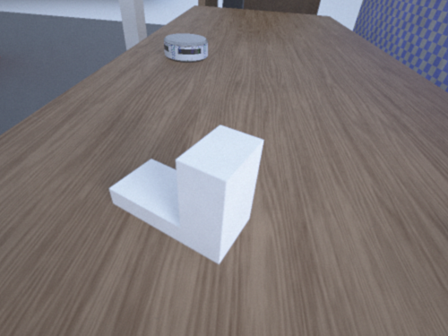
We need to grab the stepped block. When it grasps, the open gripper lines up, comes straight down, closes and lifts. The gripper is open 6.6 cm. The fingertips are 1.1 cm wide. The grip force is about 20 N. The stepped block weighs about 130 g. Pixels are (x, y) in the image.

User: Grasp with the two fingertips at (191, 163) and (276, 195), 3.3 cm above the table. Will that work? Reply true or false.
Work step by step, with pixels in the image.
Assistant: Way in: clear.
The fingers overlap it by 3.8 cm from their tips.
Width at the pads: 3.0 cm
Once gripped, the pads press on it head-on.
Weight: about 130 g
Center of mass: (199, 195), 2.6 cm horizontally from the middle of where it's gripped
The pads can hold that.
Answer: true
